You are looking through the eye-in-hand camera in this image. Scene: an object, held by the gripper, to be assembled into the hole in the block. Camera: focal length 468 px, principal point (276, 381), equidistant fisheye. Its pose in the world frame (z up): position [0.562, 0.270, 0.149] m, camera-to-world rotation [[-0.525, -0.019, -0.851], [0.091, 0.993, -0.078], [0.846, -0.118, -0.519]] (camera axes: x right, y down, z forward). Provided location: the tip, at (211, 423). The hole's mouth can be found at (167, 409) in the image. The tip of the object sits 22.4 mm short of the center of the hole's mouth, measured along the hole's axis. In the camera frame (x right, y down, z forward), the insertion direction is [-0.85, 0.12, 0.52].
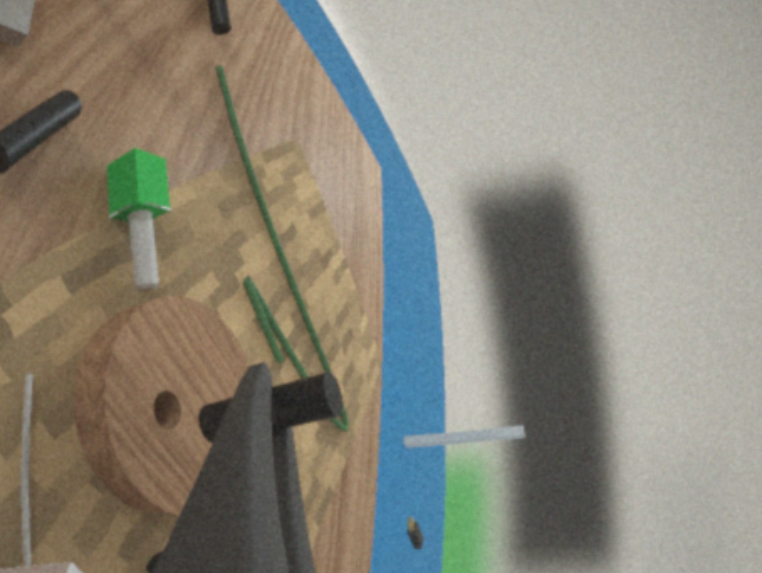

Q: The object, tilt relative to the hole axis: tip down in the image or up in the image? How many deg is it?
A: Down, 6.9 degrees
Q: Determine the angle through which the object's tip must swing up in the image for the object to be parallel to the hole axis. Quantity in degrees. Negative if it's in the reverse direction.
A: 6.9
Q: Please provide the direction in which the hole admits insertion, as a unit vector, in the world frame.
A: [0.00, 0.00, -1.00]
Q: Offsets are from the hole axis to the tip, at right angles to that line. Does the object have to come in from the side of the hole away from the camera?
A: No
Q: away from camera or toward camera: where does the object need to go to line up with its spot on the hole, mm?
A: away from camera, 1.5 mm
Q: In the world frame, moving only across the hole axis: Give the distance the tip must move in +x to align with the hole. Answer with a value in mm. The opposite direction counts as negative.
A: -1.3
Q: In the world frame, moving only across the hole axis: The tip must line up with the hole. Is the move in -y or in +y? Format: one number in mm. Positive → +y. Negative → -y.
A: -6.8
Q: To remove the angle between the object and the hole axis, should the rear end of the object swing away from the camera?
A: No
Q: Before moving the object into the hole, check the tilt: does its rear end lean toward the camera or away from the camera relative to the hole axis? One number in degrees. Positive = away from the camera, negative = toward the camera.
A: 4.1
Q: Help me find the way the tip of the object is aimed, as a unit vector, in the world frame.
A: [0.07, 0.12, -0.99]
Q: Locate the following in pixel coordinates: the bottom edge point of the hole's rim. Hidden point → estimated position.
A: (169, 429)
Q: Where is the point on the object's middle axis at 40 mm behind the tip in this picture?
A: (312, 399)
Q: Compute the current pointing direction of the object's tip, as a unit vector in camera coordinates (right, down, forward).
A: [-0.86, 0.24, 0.45]
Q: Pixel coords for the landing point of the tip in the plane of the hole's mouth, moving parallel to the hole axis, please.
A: (166, 427)
